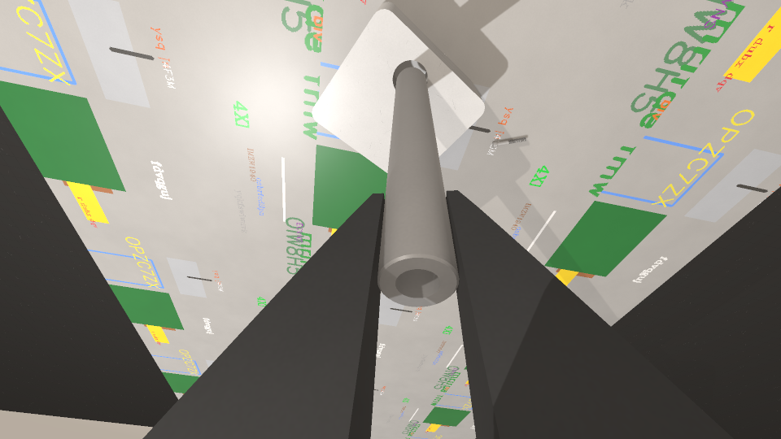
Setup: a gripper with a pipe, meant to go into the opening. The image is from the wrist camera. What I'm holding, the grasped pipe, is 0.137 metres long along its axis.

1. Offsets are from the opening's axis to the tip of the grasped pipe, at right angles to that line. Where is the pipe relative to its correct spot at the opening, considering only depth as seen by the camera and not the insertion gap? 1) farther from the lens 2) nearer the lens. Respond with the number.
1
